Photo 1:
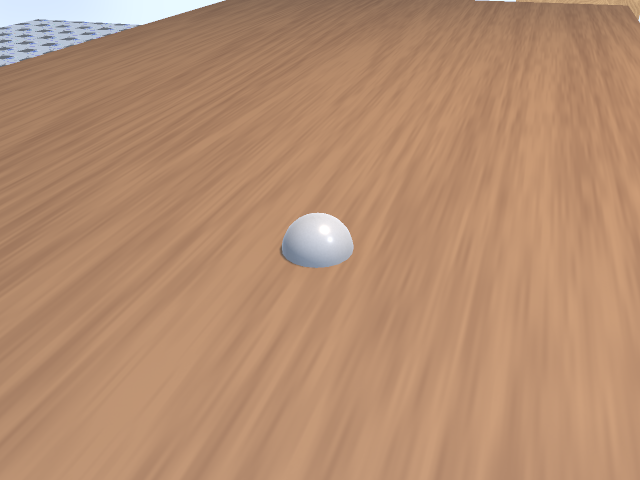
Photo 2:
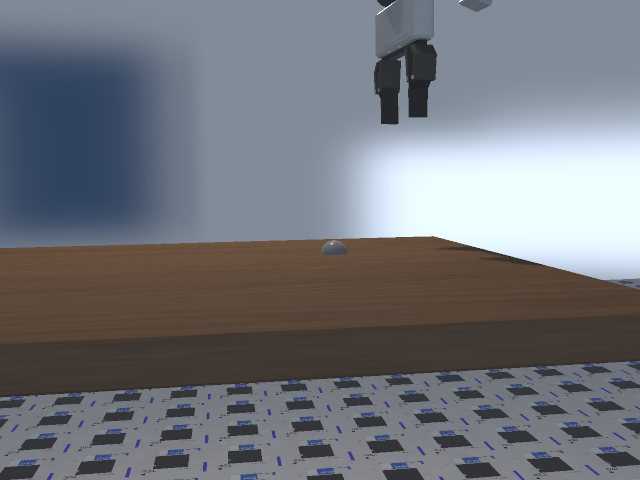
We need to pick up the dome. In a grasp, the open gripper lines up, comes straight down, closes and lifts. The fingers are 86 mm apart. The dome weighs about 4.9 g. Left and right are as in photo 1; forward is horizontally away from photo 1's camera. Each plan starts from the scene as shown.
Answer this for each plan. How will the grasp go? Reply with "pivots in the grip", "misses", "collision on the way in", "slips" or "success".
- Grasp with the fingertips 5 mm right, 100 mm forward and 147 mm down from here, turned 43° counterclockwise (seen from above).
slips
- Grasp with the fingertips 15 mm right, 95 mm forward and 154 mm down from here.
success
